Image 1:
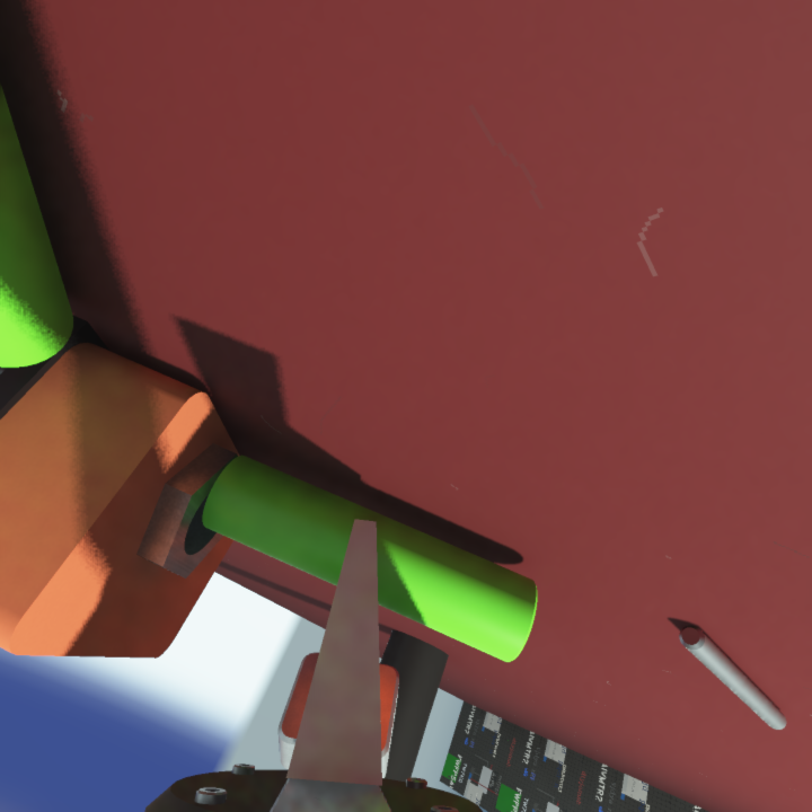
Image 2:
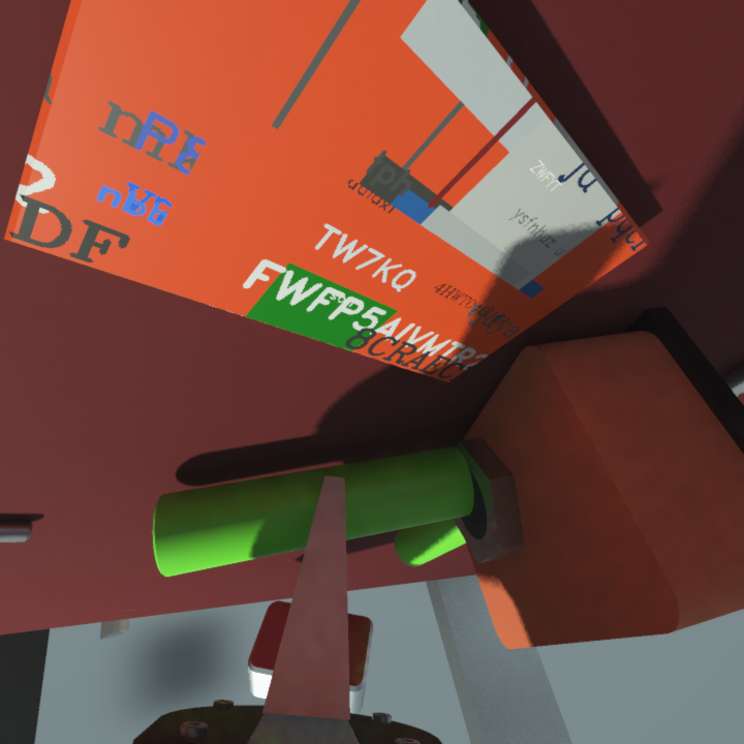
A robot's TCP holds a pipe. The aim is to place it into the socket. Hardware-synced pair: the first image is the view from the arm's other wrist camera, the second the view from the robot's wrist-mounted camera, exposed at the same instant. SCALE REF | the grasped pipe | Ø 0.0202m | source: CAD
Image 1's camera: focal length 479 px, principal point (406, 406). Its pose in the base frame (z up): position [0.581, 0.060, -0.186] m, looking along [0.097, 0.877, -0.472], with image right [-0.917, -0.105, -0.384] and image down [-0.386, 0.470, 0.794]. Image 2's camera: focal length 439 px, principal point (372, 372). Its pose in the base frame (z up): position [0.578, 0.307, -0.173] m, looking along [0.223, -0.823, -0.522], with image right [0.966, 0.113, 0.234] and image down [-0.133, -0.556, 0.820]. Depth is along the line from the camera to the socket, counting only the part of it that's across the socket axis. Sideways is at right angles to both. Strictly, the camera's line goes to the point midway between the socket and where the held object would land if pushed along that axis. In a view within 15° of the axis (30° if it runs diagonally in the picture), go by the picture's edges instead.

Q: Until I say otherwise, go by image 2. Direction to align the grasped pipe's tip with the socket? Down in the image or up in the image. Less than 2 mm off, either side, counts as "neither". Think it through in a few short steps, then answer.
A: Tip at (458, 480), socket at (469, 501)
Gap along the axis ≈ 0.3 mm
Pushed straight in, it lands at (459, 480)
Its miss has a component of 23.2 px up in the image
Scale that way ≈ 3.59 px/mm
Offset = 23.2 / 3.59 = 6.5 mm
Answer: Down
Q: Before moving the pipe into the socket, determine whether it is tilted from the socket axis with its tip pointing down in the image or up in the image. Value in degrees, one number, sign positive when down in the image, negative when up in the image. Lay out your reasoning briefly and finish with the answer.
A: Tip at (458, 480)
50 mm back along its center line: (288, 511)
If it were straight, that would be at (288, 515)
The difference has a component of 3.5 px up in the image
At about 3.83 px/mm, that's 3.5 / 3.83 = 0.9 mm
Its back end leans asin(0.9 / 50) = 1° that way, so its tip points down in the image
Answer: 1
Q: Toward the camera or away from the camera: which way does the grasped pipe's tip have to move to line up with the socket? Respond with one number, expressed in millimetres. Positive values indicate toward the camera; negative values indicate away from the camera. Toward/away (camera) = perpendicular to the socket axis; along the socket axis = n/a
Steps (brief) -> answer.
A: Image 2: tip at (458, 480), socket at (469, 501)
Image 1: tip at (226, 491), socket at (211, 516)
Let g be the gap along the axis, d the offset away from image 2's camera, and s the offset downward in image 2
s ≈ -6.4 mm
In image 2 it looks 1.5 mm out along the axis: 0.93 g + 0.37 d + 0.01 s = 1.5
In image 1 it looks 0.1 mm out along the axis: 0.94 g - 0.32 d - 0.13 s = 0.1
Solving: g = 0.4 mm, d = 3.3 mm
Answer: 3.3
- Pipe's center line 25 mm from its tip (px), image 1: (313, 529)
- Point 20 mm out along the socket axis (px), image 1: (280, 548)
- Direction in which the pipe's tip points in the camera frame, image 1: [-0.92, -0.38, 0.08]
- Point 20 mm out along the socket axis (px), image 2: (402, 516)
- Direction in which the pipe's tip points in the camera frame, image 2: [0.97, -0.11, 0.22]
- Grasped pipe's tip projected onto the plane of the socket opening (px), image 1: (225, 490)
